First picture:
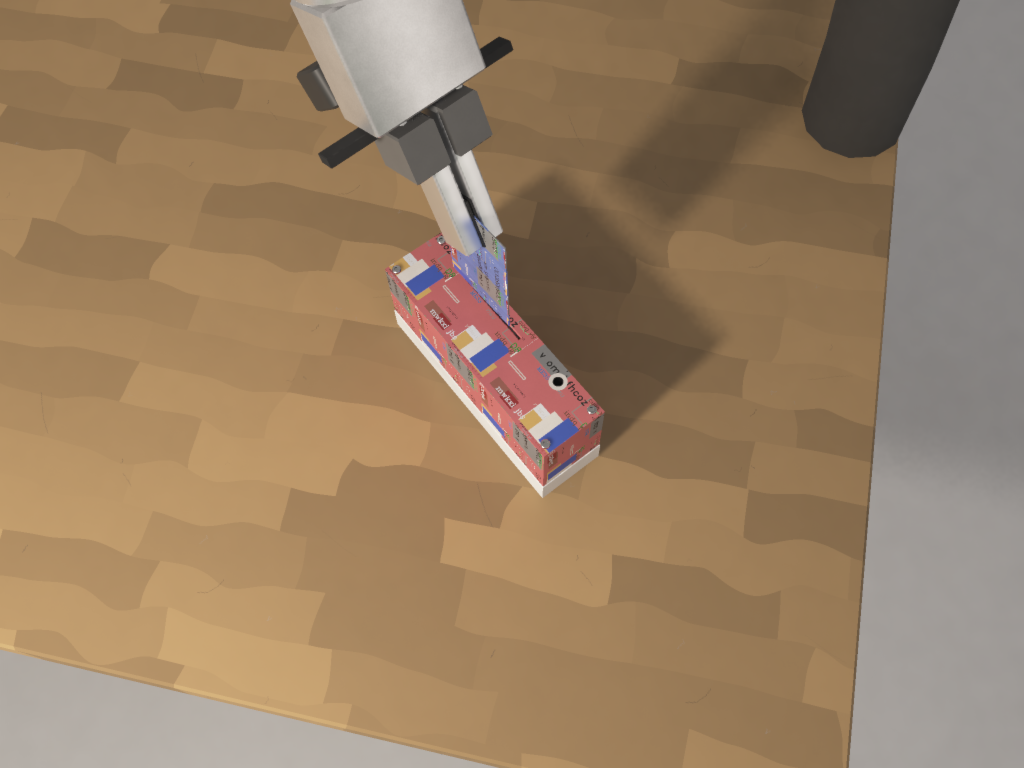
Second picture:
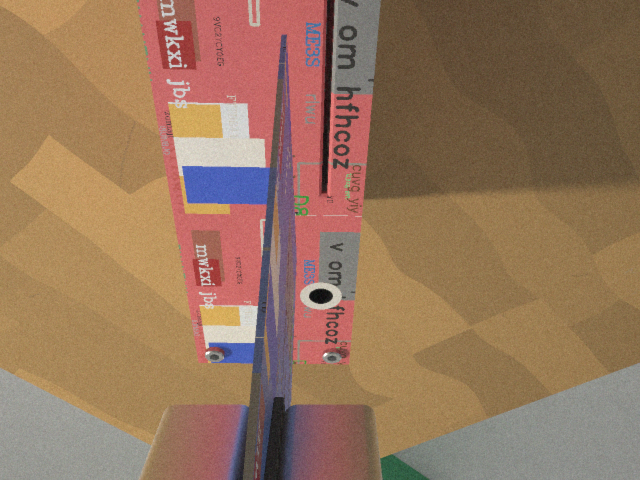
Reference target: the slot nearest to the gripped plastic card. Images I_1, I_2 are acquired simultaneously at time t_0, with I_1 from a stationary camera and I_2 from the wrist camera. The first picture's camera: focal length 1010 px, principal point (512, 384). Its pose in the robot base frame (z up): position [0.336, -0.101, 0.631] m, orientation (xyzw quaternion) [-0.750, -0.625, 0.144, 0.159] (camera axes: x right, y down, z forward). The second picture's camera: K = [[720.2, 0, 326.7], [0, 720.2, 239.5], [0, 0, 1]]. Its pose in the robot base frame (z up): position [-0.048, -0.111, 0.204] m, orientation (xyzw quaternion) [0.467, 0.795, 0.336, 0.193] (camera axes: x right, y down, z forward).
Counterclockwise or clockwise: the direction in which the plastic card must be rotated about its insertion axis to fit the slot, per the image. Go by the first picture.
clockwise
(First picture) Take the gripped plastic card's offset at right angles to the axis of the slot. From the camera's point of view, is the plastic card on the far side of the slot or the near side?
The near side
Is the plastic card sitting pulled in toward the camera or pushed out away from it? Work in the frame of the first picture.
Pulled in toward the camera, 3.0 mm.
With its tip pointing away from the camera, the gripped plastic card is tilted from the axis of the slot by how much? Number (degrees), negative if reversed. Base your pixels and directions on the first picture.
0
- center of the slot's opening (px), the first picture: (493, 308)
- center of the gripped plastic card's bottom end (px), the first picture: (481, 295)
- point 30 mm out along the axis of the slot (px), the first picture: (491, 284)
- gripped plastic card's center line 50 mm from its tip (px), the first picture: (476, 251)
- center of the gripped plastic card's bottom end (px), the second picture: (290, 162)
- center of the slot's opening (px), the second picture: (327, 100)
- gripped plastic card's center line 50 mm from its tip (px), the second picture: (277, 389)
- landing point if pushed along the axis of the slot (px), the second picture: (293, 94)
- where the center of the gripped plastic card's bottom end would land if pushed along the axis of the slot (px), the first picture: (482, 313)
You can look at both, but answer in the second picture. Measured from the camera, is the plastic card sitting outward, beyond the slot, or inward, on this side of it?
Inward
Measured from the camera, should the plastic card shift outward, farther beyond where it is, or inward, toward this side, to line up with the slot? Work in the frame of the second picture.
Outward
